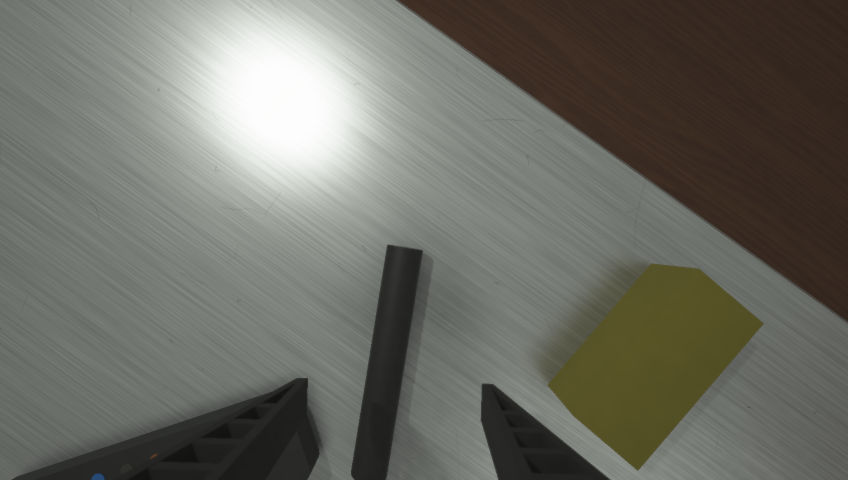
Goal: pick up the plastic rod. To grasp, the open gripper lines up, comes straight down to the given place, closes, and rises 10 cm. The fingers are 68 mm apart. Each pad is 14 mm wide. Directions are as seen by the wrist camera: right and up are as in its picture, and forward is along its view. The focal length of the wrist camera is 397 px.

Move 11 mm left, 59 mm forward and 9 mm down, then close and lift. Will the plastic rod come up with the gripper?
Yes.
